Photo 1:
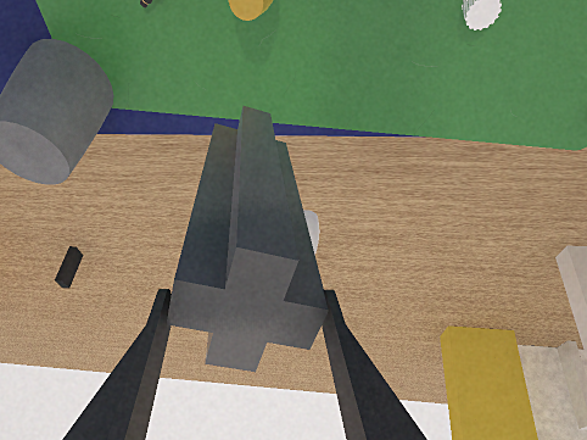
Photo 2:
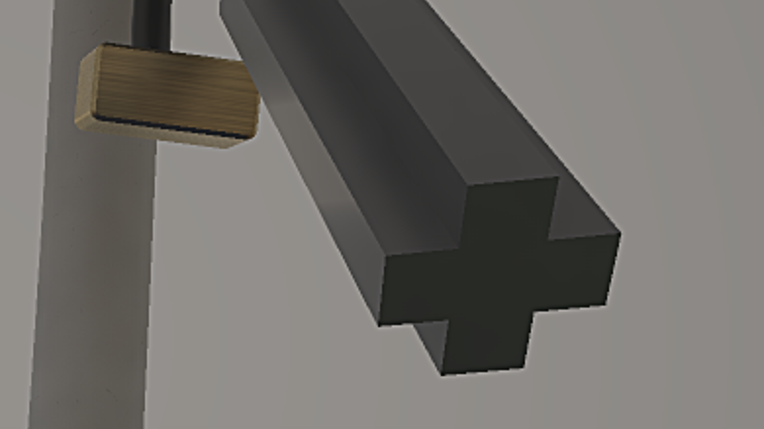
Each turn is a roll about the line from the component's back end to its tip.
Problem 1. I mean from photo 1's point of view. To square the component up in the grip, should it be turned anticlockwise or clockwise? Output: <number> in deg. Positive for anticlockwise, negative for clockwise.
13.8
